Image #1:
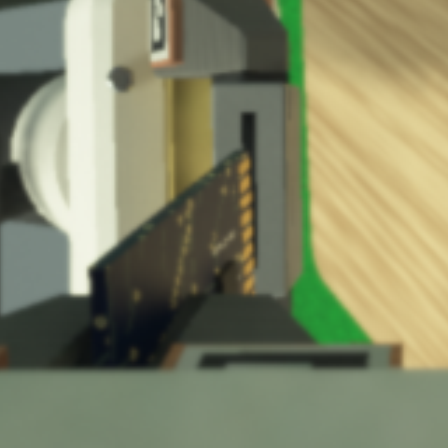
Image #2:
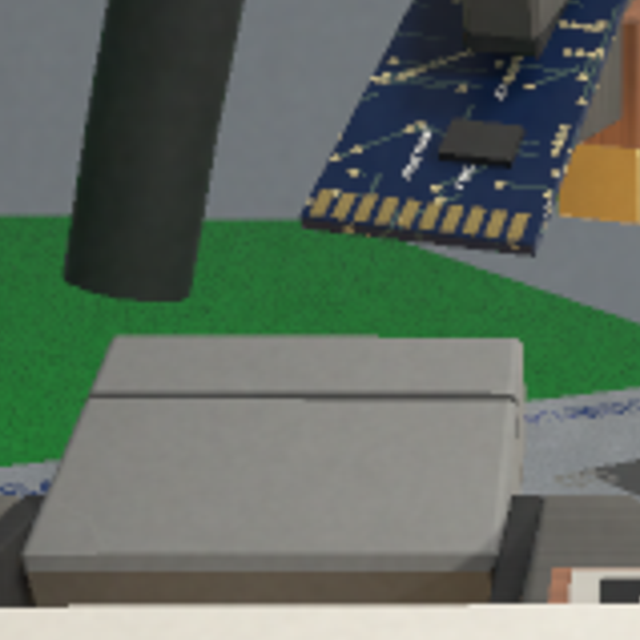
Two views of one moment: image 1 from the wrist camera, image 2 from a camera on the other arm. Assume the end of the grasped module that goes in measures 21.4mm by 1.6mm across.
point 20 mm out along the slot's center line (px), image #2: [361, 241]
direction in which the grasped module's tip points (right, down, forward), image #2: [-0.14, 0.69, -0.71]
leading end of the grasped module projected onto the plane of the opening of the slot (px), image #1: [270, 219]
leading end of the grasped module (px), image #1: [246, 239]
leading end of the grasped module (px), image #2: [416, 237]
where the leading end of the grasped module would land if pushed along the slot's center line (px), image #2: [381, 416]
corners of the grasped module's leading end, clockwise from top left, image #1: [235, 149], [248, 150], [256, 325], [243, 324]
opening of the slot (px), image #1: [249, 190]
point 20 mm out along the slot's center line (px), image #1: [227, 202]
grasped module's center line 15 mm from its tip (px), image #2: [461, 135]
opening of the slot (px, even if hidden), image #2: [325, 387]
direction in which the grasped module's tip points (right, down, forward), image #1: [0.08, -0.24, 0.97]
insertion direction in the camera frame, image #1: [-0.06, -0.05, 1.00]
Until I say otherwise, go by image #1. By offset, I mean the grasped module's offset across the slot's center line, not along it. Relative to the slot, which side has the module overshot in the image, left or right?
Right
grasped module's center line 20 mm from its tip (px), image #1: [191, 298]
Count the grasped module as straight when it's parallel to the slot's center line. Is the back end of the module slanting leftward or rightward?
It slants leftward.
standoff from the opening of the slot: 25 mm
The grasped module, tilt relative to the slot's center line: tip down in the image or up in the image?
up
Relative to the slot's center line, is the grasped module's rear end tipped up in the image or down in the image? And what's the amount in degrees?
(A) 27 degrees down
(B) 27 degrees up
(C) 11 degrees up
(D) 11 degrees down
D
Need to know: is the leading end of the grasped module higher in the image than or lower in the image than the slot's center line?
lower
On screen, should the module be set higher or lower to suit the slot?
higher
